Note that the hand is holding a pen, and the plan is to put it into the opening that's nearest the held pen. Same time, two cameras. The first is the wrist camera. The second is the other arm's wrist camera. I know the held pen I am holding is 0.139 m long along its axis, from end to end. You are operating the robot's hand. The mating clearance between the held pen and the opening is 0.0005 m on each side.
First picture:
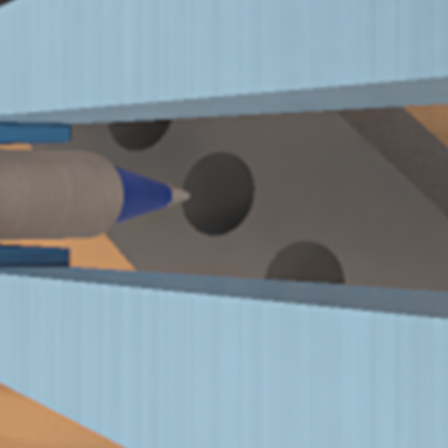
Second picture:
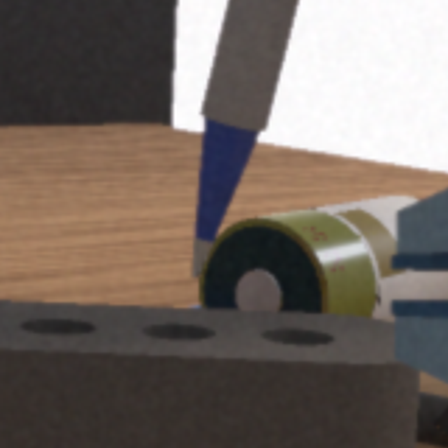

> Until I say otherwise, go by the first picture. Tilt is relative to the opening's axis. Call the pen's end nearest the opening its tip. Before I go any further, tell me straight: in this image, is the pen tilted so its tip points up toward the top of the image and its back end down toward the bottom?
Yes

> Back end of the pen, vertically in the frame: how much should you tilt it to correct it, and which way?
7°, up

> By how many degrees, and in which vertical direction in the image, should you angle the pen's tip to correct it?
7° down

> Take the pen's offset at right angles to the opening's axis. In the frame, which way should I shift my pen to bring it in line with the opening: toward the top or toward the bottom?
top

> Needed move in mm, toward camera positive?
-1.6 mm

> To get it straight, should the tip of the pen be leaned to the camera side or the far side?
Lean it 9° to the camera side.
